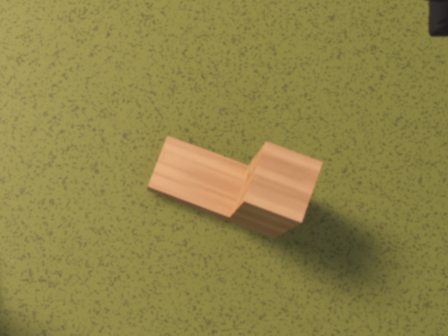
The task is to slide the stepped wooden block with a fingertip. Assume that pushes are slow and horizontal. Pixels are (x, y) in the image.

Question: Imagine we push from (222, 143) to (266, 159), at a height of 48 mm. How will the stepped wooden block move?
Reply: It slides, and turns clockwise by about 15° (seen from above).
